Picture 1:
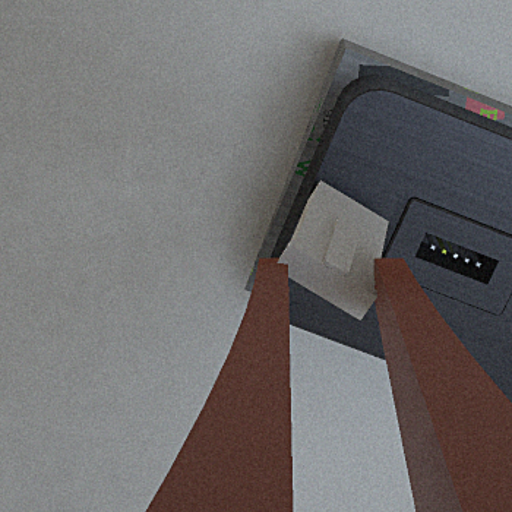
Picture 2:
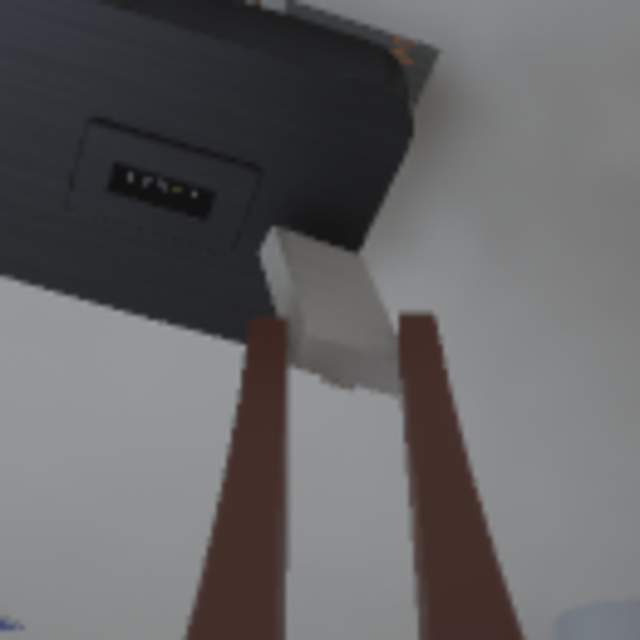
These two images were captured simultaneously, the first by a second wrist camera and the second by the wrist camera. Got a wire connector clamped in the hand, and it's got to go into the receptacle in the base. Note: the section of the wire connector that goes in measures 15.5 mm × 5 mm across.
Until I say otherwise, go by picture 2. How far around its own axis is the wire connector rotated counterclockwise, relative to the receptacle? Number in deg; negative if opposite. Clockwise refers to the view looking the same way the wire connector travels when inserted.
-7.8
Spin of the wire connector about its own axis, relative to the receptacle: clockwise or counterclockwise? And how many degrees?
clockwise, 7.8 deg
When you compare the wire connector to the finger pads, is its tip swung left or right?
left
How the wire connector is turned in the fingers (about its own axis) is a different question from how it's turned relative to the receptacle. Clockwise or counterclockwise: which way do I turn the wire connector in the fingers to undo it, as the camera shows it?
counterclockwise
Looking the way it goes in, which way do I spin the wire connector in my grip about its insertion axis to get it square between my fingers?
Counterclockwise
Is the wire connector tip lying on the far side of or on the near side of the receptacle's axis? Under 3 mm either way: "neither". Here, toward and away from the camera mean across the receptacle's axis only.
far side
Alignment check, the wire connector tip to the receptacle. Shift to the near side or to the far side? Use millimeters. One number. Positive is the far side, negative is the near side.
-7.6
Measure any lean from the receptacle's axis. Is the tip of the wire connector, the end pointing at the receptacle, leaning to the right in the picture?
No
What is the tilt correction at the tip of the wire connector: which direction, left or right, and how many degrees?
Right, 9.8°
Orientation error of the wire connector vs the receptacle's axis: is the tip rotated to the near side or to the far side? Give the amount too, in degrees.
far side, 6.9 deg
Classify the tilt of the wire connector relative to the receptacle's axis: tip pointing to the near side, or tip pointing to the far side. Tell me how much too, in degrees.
far side, 6.9 deg
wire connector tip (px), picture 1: x=348, y=210
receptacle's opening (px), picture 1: x=456, y=258
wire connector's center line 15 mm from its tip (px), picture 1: x=337, y=243
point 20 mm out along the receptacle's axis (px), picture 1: x=475, y=300
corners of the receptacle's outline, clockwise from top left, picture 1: x=425, y=232, x=499, y=260, x=487, y=284, x=414, y=256
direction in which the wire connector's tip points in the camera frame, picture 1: [0.19, -0.32, 0.93]
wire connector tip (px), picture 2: x=310, y=253
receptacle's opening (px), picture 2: x=161, y=191
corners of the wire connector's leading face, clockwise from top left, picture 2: x=272, y=224, x=361, y=254, x=346, y=280, x=258, y=250
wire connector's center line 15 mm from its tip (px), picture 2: x=330, y=305
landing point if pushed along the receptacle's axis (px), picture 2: x=310, y=245
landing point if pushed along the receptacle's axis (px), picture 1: x=347, y=206
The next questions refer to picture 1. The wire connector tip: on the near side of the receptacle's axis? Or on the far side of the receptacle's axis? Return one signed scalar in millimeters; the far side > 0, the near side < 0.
-17.4
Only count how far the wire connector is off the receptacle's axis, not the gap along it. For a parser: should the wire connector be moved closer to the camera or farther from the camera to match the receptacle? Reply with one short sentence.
It should be moved farther from the camera.
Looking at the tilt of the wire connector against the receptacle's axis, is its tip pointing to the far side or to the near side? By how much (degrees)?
near side, 1.6 deg
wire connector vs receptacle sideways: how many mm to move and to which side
17.4 mm, right
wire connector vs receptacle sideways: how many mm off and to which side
17.4 mm, left
